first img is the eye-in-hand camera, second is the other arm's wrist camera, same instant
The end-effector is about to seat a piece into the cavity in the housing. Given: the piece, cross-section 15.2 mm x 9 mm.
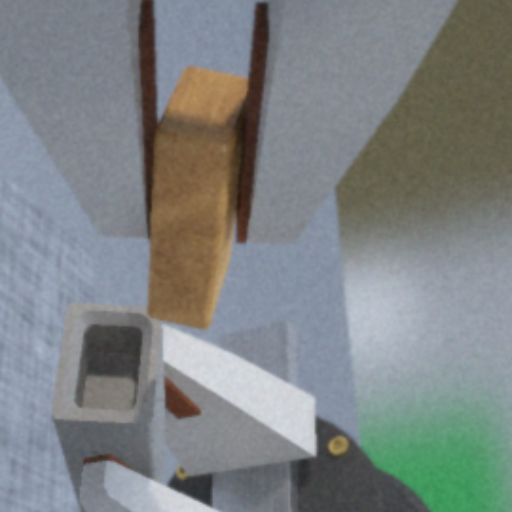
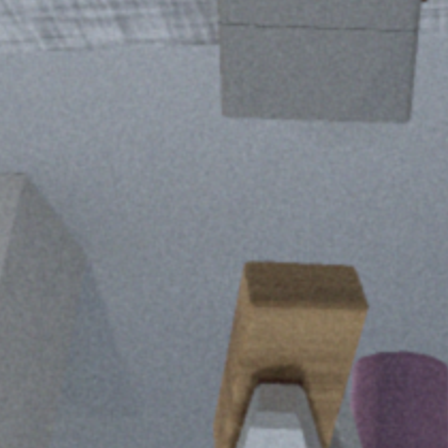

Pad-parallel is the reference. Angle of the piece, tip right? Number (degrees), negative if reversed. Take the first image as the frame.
-3
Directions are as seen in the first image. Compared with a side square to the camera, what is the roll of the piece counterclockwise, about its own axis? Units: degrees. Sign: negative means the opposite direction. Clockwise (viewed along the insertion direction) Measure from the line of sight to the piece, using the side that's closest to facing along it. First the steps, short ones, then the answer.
Across its tip, its midline runs from [163, 283] to [215, 295]
Square to the camera, that would run from [162, 286] to [216, 292]
So it's rolled about 10° clockwise
Answer: -10
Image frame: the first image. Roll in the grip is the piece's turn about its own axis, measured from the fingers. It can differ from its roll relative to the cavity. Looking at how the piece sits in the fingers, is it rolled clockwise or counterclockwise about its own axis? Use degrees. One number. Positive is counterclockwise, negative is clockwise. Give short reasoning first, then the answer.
Across its tip, its midline runs from [163, 283] to [215, 295]
Square in the fingers, that would run from [162, 287] to [216, 291]
So it's rolled about 12° clockwise
Answer: -12
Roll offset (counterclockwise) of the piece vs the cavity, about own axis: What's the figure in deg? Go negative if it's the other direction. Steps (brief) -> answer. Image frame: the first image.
Across its tip, its midline runs from [163, 283] to [215, 295]
Matched to the cavity, that would run from [162, 287] to [216, 291]
So it's rolled about 11° clockwise
Answer: -11
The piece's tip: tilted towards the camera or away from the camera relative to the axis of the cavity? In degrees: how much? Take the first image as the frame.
9° towards
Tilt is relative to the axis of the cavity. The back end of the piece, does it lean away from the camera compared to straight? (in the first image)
Yes
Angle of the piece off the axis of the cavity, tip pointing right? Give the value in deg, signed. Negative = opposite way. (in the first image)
-4
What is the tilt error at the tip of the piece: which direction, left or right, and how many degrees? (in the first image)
Left, 4°
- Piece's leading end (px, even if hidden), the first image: [189, 289]
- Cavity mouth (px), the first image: [108, 360]
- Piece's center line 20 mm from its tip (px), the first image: [200, 176]
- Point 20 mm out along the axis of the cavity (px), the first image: [98, 290]
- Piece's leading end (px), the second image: [306, 282]
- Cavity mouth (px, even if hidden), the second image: [317, 88]
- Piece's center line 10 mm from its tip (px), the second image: [292, 341]
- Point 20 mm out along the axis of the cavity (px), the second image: [313, 216]
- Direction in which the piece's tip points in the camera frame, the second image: [0.21, -0.84, -0.50]
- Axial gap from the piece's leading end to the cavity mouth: 20.7 mm
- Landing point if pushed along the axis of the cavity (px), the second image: [310, 142]
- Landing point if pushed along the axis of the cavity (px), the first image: [187, 362]
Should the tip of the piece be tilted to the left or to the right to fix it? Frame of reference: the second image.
The tip should be tilted to the left.
